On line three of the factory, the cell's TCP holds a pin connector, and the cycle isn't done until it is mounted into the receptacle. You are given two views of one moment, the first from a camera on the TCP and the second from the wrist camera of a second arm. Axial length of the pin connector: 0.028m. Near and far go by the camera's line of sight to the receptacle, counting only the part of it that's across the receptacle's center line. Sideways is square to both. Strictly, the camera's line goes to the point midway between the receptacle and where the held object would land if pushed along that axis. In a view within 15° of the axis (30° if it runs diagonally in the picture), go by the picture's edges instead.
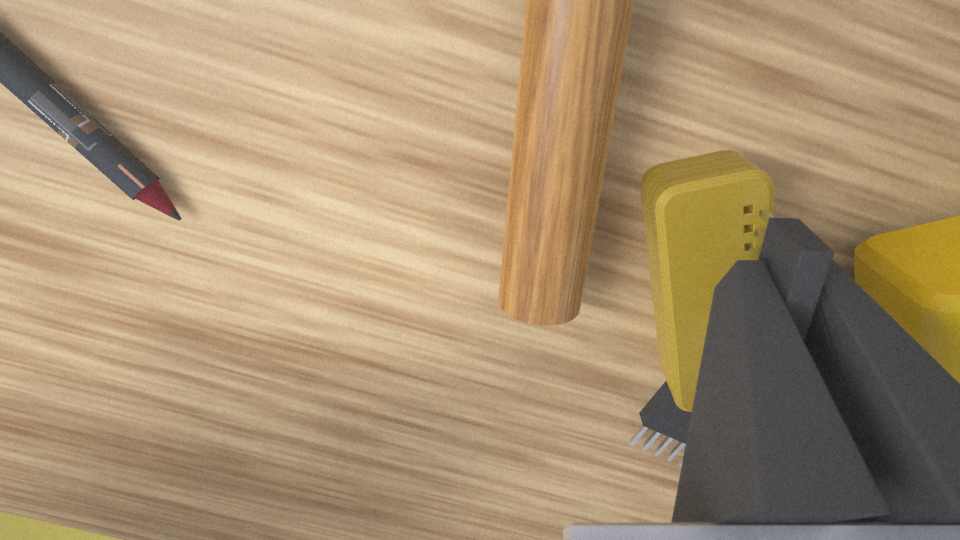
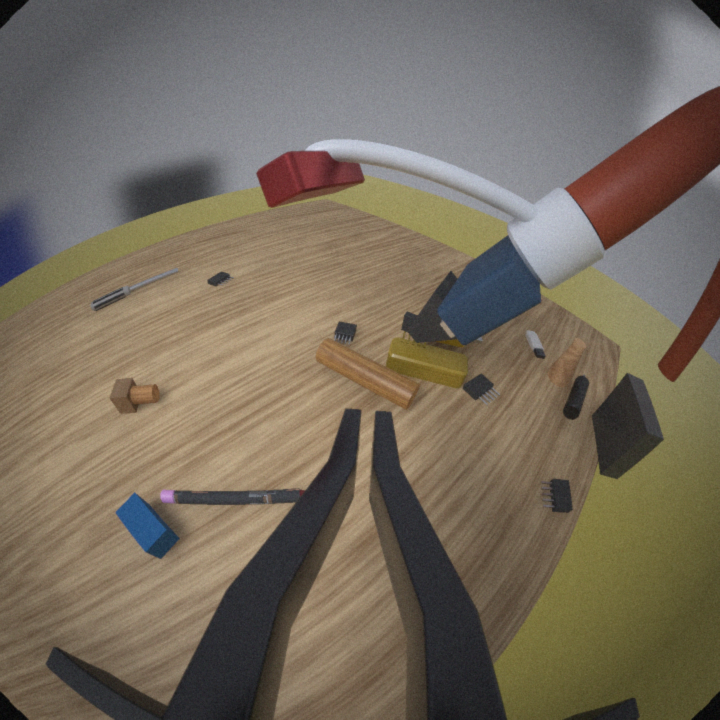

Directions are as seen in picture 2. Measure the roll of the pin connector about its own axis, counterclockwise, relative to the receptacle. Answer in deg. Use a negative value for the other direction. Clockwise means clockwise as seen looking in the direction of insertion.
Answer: -14
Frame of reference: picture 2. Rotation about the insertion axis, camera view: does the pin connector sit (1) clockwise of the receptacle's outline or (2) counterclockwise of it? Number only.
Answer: 1
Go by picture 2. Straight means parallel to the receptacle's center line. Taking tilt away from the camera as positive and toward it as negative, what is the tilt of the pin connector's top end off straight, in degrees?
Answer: -3°
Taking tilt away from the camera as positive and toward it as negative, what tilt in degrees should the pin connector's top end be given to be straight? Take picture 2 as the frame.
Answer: +3°
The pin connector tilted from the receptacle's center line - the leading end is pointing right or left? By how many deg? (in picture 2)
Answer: 0 degrees
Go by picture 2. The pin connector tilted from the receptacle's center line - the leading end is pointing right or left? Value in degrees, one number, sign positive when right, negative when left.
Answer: 0
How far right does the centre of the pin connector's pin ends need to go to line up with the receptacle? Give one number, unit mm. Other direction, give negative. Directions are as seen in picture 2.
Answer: 0
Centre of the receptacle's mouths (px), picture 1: (749, 247)
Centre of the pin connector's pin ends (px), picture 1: (752, 250)
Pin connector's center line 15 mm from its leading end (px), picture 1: (775, 280)
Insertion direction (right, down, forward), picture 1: [0.04, -0.46, 0.89]
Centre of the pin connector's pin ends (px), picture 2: (413, 342)
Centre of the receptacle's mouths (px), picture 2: (413, 344)
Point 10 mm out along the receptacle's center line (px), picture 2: (415, 335)
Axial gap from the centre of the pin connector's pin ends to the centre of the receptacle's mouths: 2 mm
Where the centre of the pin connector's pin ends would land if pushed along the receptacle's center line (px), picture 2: (413, 344)
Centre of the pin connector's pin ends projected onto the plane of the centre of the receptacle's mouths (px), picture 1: (749, 247)
